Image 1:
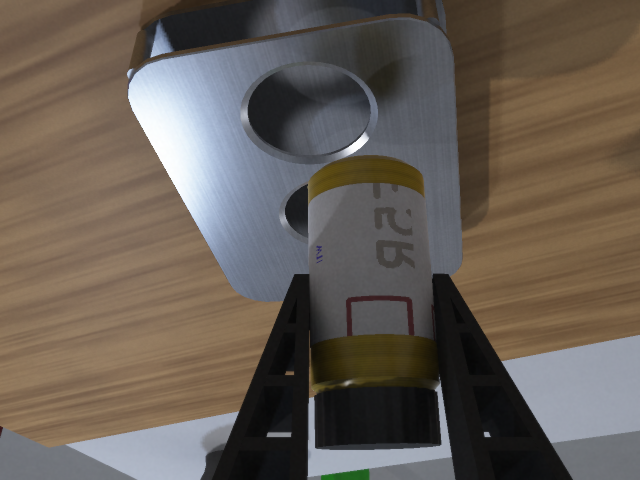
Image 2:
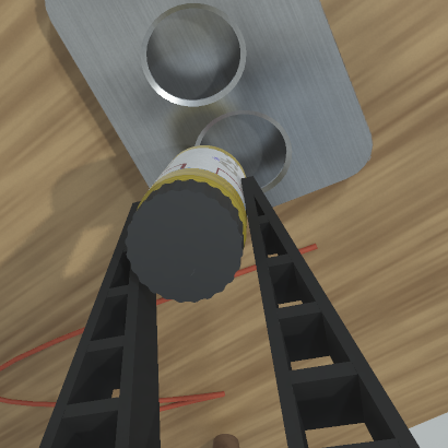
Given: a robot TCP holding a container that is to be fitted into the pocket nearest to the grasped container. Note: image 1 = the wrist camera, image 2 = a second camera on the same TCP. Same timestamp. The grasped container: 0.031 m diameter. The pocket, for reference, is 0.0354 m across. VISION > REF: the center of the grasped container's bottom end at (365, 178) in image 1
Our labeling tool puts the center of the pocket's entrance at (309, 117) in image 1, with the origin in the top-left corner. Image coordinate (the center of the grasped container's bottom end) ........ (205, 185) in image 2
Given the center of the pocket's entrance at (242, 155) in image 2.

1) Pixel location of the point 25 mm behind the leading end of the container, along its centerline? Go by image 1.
(369, 266)
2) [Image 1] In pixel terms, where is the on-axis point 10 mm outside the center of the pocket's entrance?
(309, 142)
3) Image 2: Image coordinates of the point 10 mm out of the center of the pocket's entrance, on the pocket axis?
(244, 167)
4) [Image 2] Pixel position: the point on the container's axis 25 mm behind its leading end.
(199, 202)
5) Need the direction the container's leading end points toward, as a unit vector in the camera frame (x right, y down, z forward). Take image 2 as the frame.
[0.17, -0.18, 0.97]
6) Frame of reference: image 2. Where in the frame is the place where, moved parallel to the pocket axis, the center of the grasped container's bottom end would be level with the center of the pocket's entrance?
(204, 159)
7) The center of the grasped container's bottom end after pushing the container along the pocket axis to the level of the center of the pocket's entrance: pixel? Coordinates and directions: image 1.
(361, 121)
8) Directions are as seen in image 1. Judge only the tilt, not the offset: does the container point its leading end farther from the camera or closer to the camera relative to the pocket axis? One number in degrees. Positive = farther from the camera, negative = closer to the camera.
-16.8
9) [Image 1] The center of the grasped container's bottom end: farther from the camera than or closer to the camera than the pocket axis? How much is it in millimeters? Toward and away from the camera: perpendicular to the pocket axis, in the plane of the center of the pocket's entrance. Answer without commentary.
3 mm farther
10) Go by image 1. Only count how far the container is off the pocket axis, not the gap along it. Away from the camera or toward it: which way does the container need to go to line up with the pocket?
toward
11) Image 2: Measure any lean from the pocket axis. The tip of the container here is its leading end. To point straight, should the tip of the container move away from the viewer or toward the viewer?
toward
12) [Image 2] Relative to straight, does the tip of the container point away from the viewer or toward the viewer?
away
